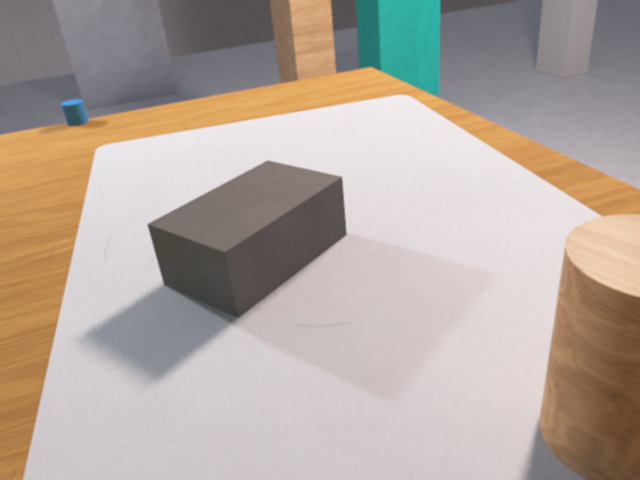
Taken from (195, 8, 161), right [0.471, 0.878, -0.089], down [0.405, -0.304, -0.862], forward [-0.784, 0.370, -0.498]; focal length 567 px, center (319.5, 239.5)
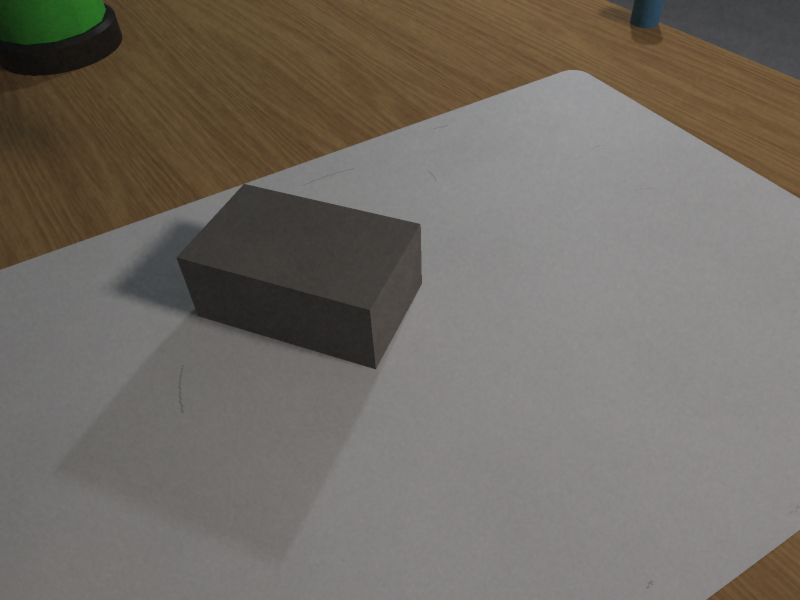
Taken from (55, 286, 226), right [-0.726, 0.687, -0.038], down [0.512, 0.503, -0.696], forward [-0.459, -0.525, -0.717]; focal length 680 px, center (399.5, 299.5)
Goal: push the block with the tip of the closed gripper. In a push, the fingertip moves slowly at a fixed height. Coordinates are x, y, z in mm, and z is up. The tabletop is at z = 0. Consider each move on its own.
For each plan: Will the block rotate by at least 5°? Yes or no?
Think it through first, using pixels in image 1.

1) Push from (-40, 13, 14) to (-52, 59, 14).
Center of mass: (254, 229)
Path: (116, 305) to (204, 261)
The line of the push goes through the center of mass.
That leaves almost no lever to turn it.
Answer: No

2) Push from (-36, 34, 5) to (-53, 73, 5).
Center of mass: (254, 229)
Path: (169, 310) to (232, 268)
Looking along the push, its line passes 1 mm left of the center of mass.
That leaves almost no lever to turn it.
Answer: No
